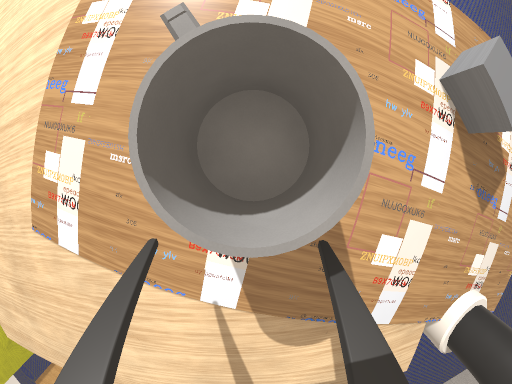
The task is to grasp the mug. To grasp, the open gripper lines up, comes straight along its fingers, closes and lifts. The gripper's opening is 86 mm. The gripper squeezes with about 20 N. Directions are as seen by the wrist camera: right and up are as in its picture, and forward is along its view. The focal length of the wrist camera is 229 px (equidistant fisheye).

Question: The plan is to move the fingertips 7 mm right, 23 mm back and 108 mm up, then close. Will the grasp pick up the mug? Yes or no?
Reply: Yes
